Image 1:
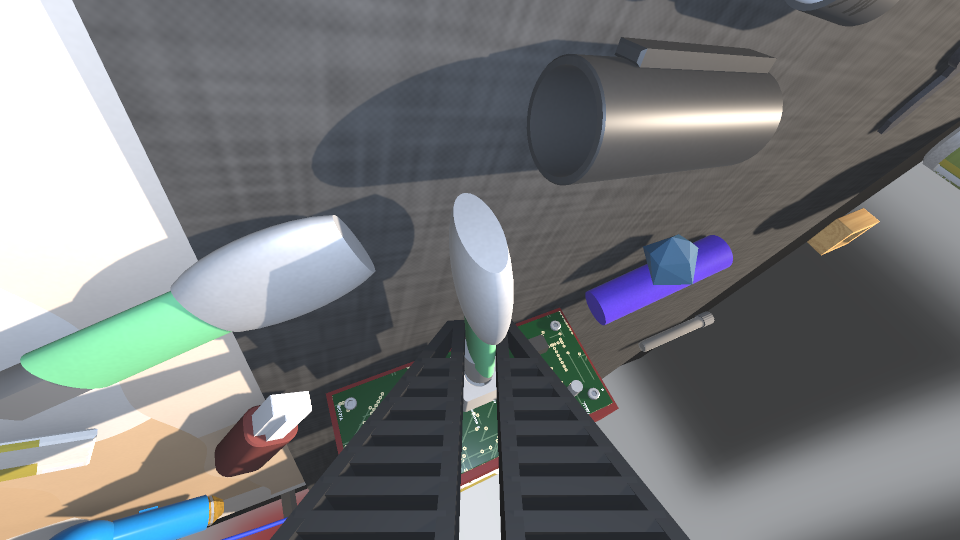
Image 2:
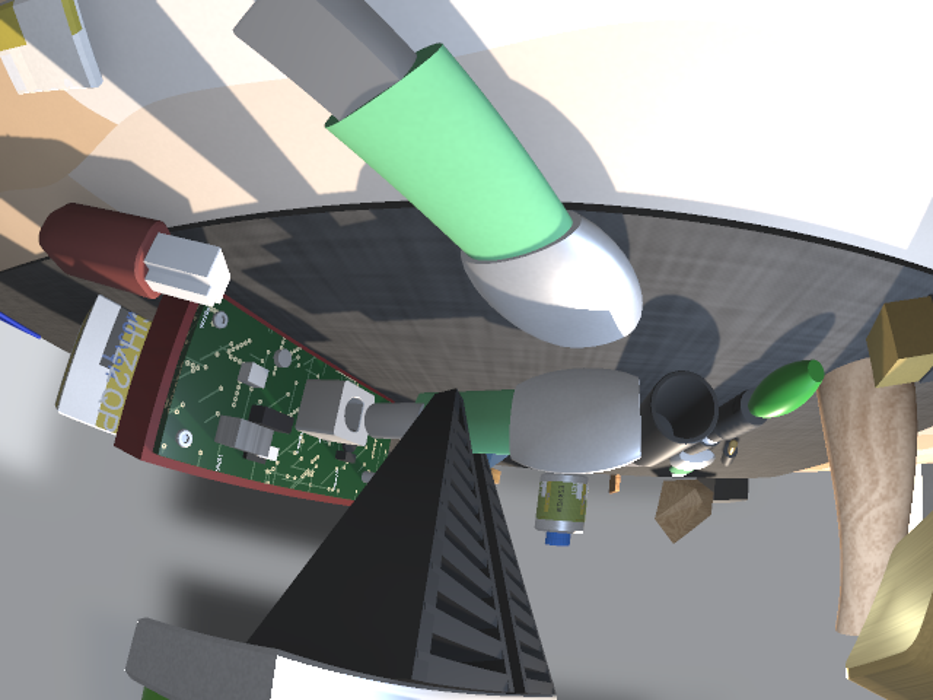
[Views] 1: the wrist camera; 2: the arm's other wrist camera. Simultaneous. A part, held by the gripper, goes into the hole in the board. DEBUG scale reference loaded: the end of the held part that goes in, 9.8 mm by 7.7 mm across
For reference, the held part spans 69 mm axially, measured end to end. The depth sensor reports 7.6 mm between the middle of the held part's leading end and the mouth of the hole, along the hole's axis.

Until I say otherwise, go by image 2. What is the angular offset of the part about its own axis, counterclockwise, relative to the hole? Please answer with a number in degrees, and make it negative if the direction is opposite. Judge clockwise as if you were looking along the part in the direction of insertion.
-4
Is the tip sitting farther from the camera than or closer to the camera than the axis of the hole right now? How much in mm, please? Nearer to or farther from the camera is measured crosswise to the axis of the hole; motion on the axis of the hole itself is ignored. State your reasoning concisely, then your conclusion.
Image 2: tip at (374, 420), hole at (355, 414)
Image 1: tip at (479, 368), hole at (478, 371)
Let g be the gap along the axis, d the offset away from image 2's camera, and s the offset downward in image 2
s ≈ 1.3 mm
In image 2 it looks 5.4 mm out along the axis: 0.8 g + 0.61 d = 5.4
In image 1 it looks 0.2 mm across the axis (right is positive): 0.67 d + 0.74 s = 0.2
Solving: g = 7.6 mm, d = -1.1 mm
Answer: 1.1 mm closer
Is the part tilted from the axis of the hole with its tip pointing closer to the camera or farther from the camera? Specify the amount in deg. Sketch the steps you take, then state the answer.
If it were straight, the part would be seen about 55° from end-on
It's seen about 52° from end-on
Its back end leans 55 - 52 = 3° closer to the camera, so its tip points farther from the camera
Answer: 3 degrees farther
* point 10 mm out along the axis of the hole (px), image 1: (480, 360)
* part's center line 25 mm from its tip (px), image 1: (479, 336)
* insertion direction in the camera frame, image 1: [-0.08, 0.54, 0.84]
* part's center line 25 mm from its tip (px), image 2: (455, 421)
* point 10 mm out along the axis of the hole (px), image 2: (384, 416)
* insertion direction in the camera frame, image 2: [-0.92, 0.01, 0.39]
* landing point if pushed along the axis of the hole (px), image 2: (353, 418)
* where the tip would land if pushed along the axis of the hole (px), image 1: (478, 375)
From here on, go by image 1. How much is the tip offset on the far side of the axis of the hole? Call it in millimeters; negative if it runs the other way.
-1.6
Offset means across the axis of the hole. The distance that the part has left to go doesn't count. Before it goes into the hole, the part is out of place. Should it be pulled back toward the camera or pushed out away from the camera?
Pushed out
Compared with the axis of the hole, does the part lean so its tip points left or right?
right
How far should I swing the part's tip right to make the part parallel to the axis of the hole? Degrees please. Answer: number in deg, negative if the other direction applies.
-4
